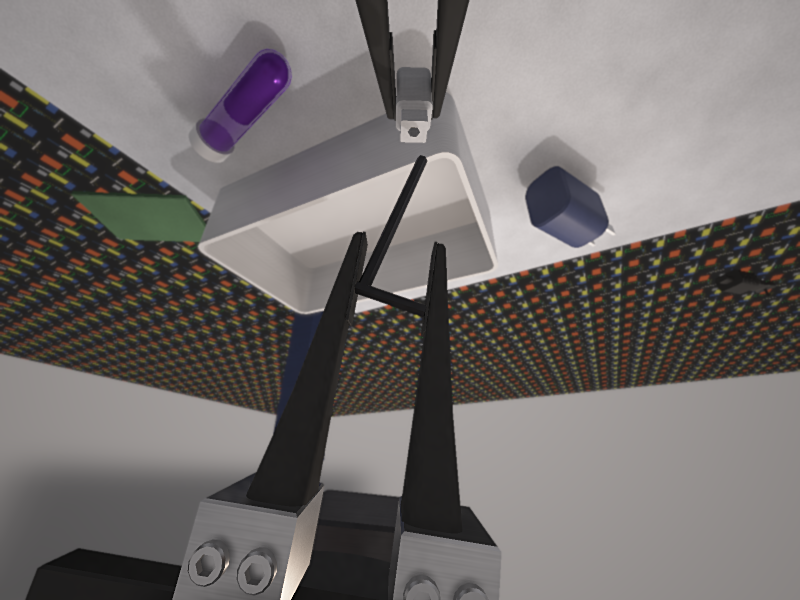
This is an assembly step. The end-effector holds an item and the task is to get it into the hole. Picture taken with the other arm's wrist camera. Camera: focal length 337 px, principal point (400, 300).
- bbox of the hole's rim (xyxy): [407, 127, 419, 136]
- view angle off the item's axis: 45°
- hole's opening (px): (413, 132)
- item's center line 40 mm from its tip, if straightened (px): (426, 281)
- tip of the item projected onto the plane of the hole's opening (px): (422, 139)
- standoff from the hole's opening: 0.80 cm
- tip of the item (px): (422, 159)
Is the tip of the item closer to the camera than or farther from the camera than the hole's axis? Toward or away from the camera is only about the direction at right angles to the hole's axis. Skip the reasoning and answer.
farther
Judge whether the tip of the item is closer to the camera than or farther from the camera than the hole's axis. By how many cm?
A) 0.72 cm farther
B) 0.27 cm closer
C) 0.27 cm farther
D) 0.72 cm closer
C
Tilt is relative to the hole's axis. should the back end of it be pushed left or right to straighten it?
right
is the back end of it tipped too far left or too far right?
left
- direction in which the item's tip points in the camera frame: [0.34, -0.85, 0.39]
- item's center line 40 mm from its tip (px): (370, 272)
